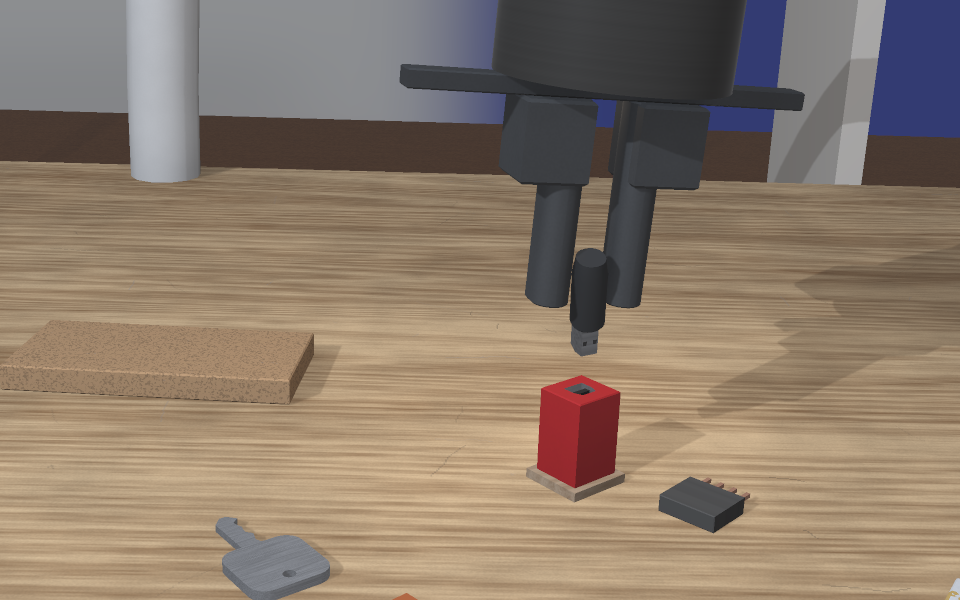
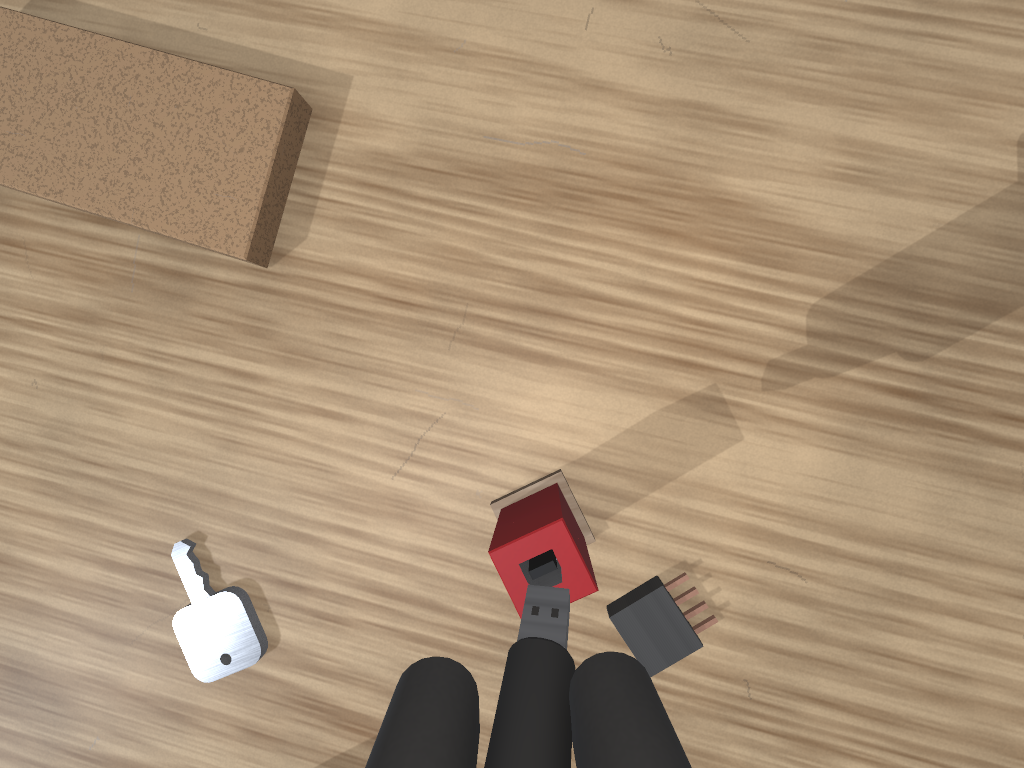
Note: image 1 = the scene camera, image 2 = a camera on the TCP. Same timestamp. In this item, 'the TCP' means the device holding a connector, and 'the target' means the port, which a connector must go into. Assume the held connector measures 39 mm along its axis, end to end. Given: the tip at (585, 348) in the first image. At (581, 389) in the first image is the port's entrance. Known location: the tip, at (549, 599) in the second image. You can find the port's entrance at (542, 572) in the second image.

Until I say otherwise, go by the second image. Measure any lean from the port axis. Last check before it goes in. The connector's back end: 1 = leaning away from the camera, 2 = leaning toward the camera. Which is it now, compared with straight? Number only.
1
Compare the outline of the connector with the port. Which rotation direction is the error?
Clockwise
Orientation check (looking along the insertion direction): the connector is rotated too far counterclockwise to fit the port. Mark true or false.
False
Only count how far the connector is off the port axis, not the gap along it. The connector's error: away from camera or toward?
Toward the camera.
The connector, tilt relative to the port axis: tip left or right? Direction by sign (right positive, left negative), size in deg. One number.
8
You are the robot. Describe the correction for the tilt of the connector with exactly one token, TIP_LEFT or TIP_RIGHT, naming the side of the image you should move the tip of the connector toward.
TIP_LEFT
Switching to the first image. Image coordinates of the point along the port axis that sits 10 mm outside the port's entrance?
(582, 361)
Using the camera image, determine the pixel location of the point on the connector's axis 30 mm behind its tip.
(589, 279)
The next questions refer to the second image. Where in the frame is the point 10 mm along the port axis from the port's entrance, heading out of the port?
(543, 596)
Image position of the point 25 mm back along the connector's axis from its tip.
(529, 754)
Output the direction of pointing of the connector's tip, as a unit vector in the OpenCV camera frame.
[0.20, -0.36, 0.91]
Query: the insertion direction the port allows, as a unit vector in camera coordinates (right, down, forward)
[0.07, -0.02, 1.00]
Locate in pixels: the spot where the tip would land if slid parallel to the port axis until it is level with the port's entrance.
(548, 565)
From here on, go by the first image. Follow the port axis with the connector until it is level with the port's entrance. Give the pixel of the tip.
(582, 387)
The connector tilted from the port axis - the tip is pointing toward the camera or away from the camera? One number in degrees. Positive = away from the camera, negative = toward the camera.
21
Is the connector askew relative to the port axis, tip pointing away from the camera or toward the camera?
away
